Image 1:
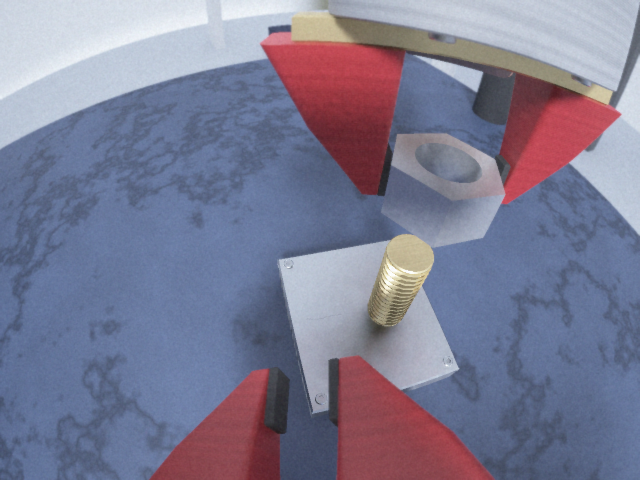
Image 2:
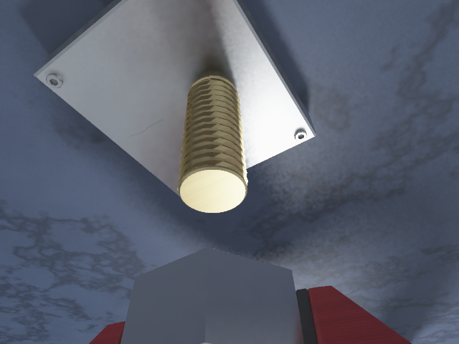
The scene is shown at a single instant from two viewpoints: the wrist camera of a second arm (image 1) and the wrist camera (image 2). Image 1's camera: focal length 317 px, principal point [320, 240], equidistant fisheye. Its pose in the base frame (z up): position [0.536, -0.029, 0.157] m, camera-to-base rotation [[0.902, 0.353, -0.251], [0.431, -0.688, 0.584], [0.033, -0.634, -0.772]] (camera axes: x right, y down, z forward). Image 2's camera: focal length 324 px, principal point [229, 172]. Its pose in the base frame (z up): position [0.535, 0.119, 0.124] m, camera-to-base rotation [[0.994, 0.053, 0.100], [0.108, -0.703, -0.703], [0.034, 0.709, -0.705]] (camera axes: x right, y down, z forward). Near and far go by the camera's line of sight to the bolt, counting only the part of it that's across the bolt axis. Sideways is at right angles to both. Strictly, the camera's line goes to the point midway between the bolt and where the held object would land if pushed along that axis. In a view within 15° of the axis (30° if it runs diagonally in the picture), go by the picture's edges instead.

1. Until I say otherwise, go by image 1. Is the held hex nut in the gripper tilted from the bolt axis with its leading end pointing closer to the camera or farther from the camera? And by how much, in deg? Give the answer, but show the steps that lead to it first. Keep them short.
If it were straight, the held hex nut would be seen about 50° from end-on
It's seen about 53° from end-on
Its tail end leans 53 - 50 = 3° farther from the camera, so its leading end points closer to the camera
=> closer, 3°

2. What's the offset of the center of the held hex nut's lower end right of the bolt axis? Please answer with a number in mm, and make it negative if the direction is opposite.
1.3

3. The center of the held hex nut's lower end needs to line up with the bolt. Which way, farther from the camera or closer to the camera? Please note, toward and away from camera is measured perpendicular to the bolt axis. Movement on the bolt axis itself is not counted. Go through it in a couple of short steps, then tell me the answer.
Image 1: leading end at [433, 206], bolt at [411, 252]
Image 2: leading end at [216, 294], bolt at [212, 192]
Let g be the gap along the axis, d the offset away from image 1's camera, and s the offset to the right in image 1
s ≈ 1.3 mm
In image 1 it looks 16.1 mm out along the axis: 0.66 g + 0.75 d - 0.01 s = 16.1
In image 2 it looks 22.7 mm out along the axis: 0.75 g - 0.65 d + 0.08 s = 22.7
Solving: g = 27.7 mm, d = -2.9 mm
=> farther

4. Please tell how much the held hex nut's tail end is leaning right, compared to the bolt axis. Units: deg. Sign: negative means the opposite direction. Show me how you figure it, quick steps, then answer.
Leading end at [433, 206]
10 mm back along its center line: [442, 180]
If it were straight, that would be at [443, 182]
The difference has a component of 0.9 px left
At about 3.36 px/mm, that's 0.9 / 3.36 = 0.3 mm
Its tail end leans asin(0.3 / 10) = 2° that way, so its leading end points right
=> -2

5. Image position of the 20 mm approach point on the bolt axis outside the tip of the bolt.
[425, 216]

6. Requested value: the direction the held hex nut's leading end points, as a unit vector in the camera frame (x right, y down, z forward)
[-0.04, 0.68, 0.73]

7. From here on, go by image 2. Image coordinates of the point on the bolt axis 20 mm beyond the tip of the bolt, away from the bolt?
[212, 257]

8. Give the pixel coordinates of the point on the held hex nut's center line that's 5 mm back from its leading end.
[216, 316]

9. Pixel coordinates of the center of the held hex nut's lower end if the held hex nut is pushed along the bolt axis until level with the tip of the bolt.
[216, 199]

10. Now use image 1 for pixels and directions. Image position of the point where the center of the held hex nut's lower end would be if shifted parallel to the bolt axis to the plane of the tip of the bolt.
[412, 258]
